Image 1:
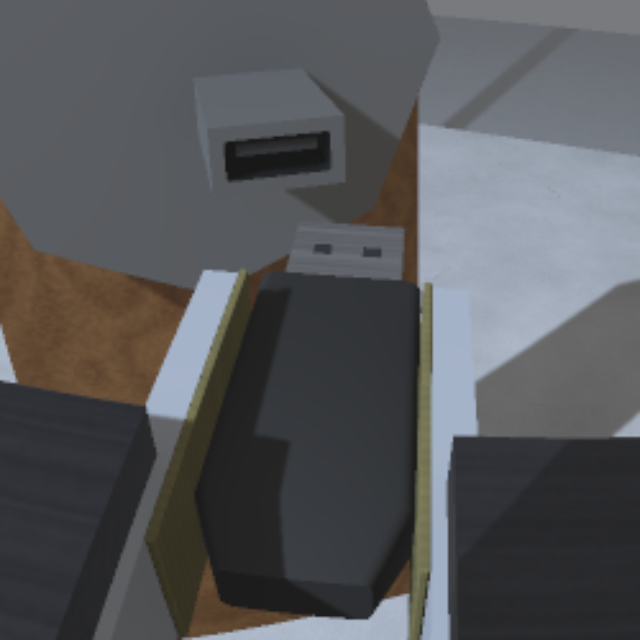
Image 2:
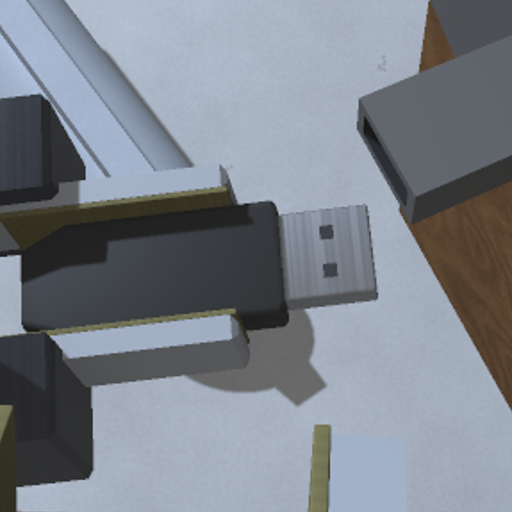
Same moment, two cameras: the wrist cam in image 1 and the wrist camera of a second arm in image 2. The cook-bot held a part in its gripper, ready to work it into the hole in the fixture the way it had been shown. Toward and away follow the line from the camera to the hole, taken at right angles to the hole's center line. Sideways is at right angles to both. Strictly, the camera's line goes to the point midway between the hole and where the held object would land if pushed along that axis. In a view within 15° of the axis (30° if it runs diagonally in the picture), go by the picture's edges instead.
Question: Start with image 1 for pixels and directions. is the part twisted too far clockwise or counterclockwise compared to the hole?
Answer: clockwise

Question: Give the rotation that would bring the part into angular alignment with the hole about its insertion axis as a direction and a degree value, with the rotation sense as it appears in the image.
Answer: anticlockwise 2 deg

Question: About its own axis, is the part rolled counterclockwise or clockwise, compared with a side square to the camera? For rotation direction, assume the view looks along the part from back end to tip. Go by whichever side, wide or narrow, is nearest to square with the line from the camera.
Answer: counterclockwise

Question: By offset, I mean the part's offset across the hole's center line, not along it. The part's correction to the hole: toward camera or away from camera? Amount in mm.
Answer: Toward camera, 11.4 mm.

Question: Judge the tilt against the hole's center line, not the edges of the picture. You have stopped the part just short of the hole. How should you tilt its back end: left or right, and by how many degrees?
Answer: Right, 21°

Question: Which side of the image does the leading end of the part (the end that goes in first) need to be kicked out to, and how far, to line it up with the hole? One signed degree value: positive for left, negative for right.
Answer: 21°

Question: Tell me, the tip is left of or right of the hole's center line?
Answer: right

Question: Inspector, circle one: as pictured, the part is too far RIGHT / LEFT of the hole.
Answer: Right
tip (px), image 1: (352, 240)
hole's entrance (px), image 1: (278, 156)
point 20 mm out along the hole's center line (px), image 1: (316, 228)
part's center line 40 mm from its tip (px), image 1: (304, 528)
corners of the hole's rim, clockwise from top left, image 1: (223, 141), (330, 130), (331, 170), (226, 182)
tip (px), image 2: (372, 251)
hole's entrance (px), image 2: (385, 161)
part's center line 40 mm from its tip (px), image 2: (71, 288)
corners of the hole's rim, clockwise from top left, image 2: (364, 114), (408, 191), (405, 208), (362, 132)
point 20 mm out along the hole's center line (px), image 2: (243, 222)
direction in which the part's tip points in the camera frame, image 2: [0.99, -0.12, -0.02]
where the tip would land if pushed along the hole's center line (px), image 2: (405, 237)
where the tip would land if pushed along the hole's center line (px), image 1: (341, 223)

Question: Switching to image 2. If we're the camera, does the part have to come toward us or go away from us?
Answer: toward us

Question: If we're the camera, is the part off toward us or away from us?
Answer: away from us
